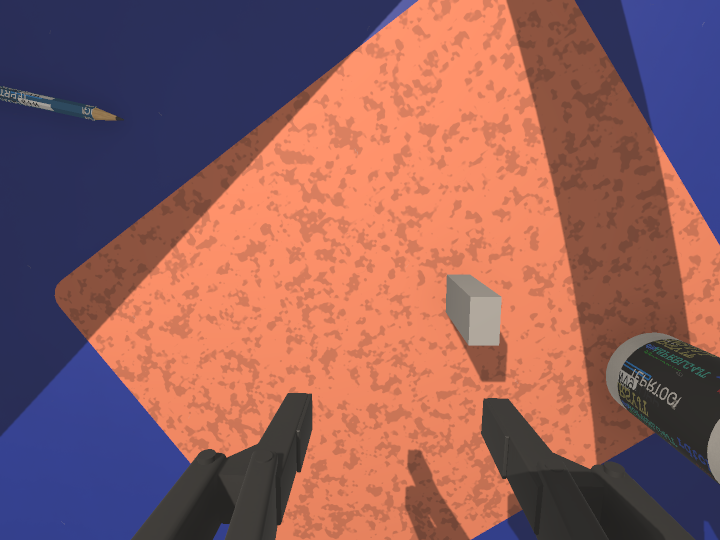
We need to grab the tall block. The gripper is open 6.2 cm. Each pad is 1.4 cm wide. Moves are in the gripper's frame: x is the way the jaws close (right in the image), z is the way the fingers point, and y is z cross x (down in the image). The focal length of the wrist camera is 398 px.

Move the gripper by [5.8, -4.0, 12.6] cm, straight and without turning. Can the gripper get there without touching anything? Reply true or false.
true

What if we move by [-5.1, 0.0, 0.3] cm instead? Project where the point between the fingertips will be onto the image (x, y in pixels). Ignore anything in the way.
[259, 405]

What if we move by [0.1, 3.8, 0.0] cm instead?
[395, 506]
